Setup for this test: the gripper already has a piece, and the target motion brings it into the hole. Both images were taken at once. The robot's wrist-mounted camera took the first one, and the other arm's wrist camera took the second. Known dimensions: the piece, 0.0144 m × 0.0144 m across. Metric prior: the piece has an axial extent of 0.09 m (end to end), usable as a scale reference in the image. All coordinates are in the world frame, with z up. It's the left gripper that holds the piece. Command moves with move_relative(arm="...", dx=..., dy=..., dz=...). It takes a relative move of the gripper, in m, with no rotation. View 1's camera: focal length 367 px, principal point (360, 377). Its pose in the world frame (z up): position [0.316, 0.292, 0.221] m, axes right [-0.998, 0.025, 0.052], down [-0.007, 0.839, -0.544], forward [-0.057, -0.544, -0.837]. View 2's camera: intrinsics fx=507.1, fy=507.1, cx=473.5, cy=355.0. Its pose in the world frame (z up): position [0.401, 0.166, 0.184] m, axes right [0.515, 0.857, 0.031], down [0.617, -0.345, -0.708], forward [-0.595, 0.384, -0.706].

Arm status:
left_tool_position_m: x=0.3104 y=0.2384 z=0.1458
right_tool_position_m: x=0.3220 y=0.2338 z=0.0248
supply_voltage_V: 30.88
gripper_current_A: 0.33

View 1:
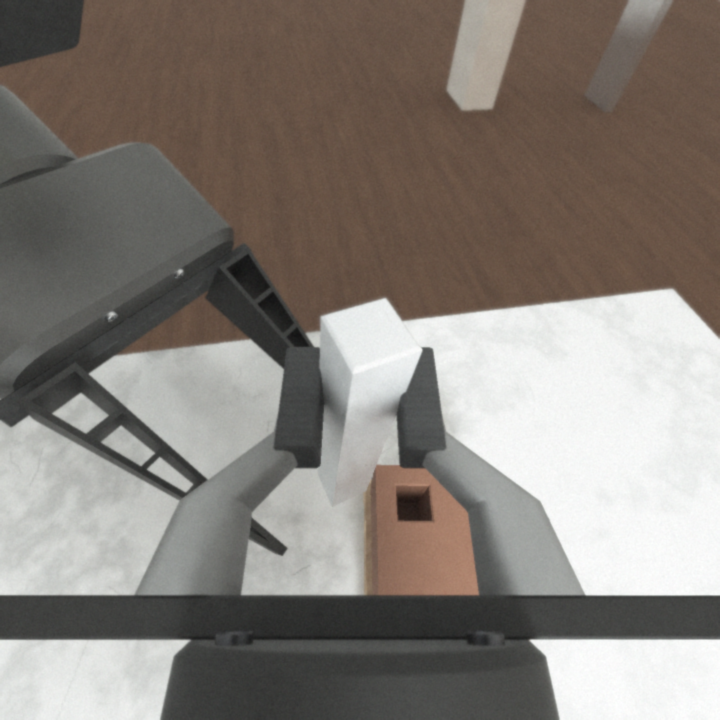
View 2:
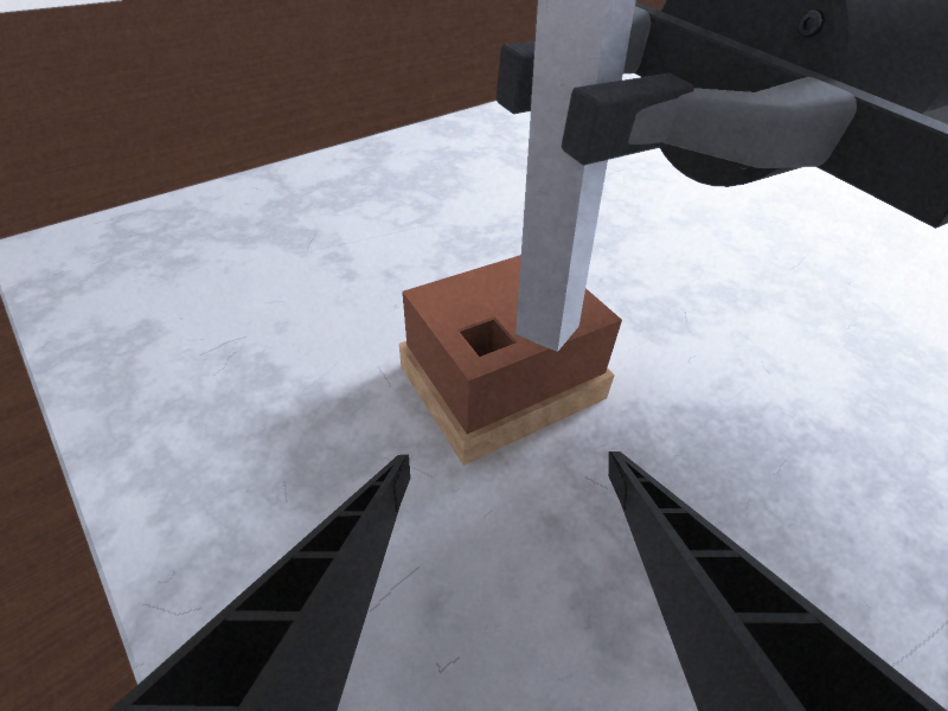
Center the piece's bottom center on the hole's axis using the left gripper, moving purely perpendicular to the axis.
move_relative(arm="left", dx=-0.0338, dy=0.0007, dz=0.0000)
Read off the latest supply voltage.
30.88 V
